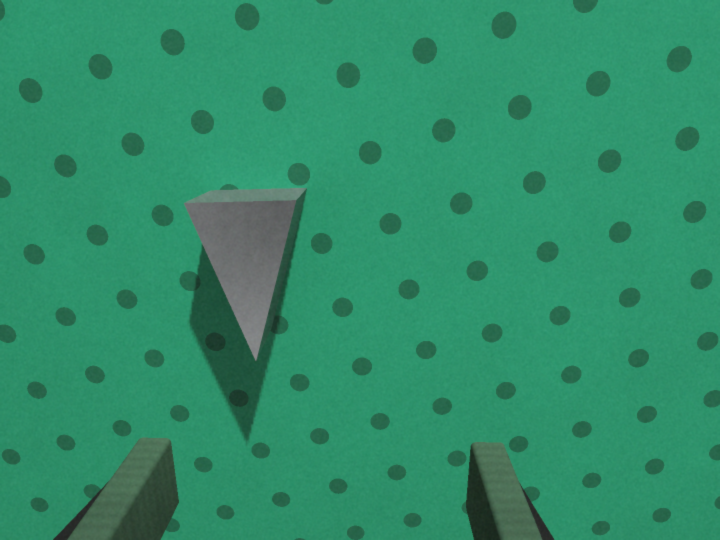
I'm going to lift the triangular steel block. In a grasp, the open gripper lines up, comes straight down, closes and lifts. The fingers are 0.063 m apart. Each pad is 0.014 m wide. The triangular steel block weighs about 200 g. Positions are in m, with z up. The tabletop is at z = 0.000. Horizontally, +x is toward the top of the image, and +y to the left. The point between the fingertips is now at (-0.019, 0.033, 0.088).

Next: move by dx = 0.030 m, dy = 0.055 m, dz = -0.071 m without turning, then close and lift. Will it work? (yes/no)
no

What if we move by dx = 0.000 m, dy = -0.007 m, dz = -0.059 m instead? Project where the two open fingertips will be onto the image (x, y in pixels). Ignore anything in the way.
(262, 349) and (454, 351)
